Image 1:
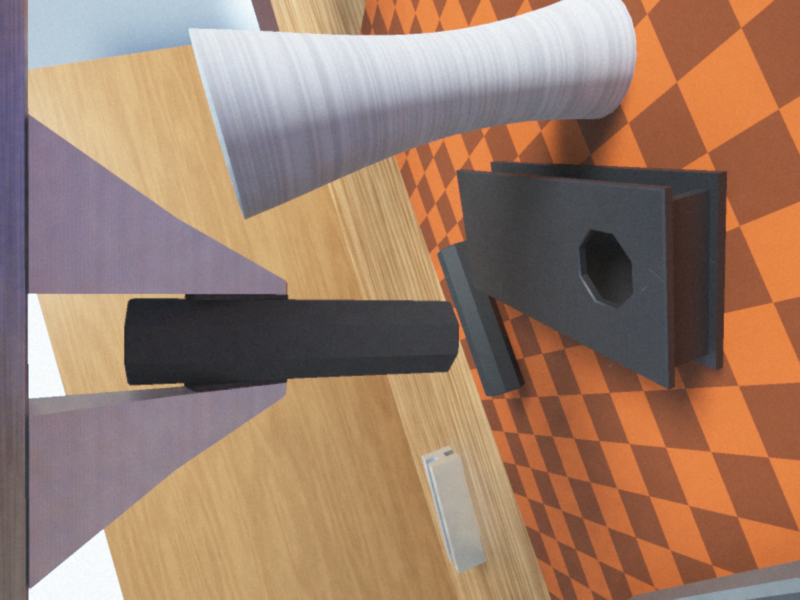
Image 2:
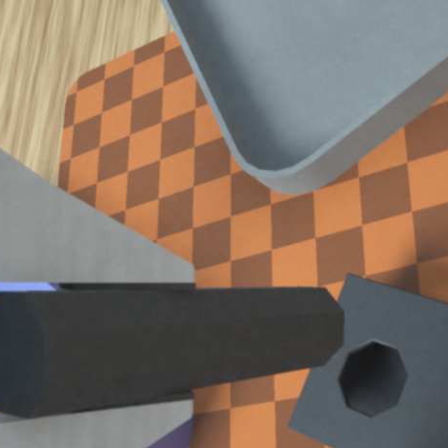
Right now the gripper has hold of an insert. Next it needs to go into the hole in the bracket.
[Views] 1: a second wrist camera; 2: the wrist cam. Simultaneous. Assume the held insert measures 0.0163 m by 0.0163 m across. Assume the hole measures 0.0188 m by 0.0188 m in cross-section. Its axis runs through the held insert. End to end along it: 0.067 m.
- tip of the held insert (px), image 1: [444, 335]
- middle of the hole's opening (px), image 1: [603, 269]
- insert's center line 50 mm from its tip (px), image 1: [222, 339]
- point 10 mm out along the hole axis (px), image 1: [569, 280]
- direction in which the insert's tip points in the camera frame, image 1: [0.94, 0.01, 0.34]
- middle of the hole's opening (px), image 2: [371, 377]
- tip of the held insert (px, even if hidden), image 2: [313, 325]
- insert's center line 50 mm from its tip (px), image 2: [116, 344]
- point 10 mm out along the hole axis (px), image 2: [354, 370]
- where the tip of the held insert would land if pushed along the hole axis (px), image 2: [395, 362]
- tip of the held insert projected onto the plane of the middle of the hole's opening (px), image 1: [591, 286]

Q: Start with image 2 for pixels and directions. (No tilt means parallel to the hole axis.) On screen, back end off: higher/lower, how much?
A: Lower, 17°

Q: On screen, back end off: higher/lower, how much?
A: Lower, 17°

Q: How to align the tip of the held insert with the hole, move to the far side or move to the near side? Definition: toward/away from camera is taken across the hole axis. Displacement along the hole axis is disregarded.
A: far side

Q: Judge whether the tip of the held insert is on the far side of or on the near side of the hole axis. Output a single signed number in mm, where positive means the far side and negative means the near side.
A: -4.7

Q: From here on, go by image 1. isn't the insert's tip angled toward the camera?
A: no

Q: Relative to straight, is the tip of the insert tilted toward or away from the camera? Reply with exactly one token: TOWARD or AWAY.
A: AWAY

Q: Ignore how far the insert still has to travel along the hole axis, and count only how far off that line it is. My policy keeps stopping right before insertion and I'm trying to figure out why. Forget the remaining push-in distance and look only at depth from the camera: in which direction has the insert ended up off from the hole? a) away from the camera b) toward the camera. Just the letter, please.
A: a

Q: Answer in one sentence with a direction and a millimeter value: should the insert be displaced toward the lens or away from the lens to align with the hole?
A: It should be displaced 6.8 mm toward the lens.
